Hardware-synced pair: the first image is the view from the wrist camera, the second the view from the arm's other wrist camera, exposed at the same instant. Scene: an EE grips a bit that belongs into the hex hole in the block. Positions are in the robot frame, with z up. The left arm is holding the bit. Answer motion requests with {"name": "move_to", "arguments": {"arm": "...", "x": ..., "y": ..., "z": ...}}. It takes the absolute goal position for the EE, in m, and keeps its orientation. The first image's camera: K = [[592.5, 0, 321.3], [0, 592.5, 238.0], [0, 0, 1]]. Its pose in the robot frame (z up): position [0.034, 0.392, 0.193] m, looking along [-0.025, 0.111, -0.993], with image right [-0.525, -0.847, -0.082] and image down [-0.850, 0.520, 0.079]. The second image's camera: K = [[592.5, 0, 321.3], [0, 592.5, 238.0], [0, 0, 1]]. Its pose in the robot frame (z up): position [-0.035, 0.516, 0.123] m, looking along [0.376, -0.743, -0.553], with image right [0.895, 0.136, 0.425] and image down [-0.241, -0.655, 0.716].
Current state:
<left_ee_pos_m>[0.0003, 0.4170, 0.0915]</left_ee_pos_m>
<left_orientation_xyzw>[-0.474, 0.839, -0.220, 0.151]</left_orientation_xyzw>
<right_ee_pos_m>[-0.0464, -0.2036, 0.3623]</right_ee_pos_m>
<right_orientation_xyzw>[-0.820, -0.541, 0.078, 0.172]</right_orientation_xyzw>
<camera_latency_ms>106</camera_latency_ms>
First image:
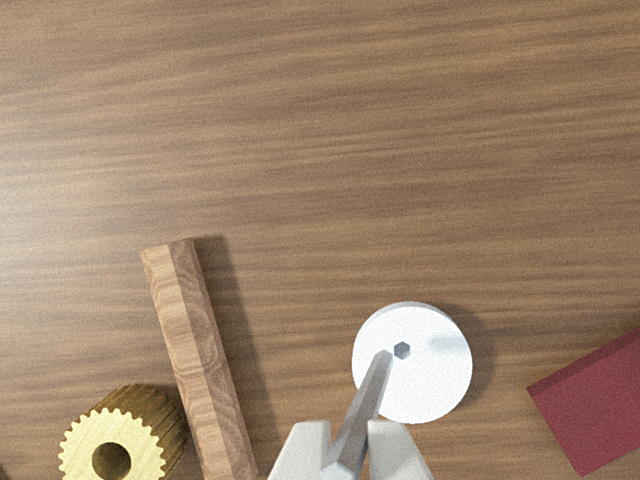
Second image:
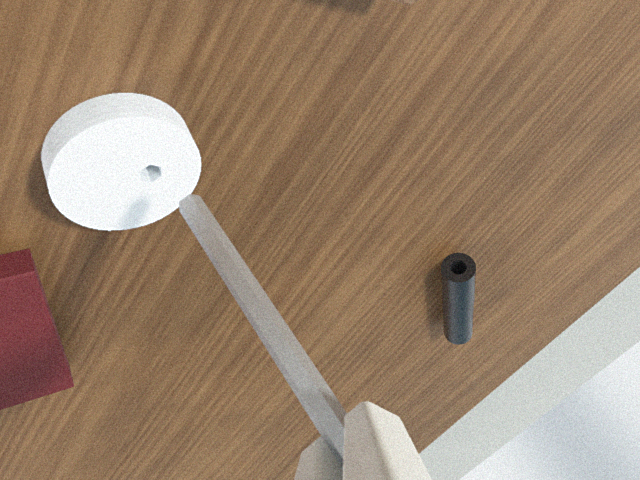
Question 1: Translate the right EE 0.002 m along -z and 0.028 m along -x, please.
{"name": "move_to", "arguments": {"arm": "right", "x": -0.0744, "y": -0.2036, "z": 0.3603}}

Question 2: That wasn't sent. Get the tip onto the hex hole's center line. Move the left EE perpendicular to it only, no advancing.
{"name": "move_to", "arguments": {"arm": "left", "x": -0.0046, "y": 0.4129, "z": 0.0915}}
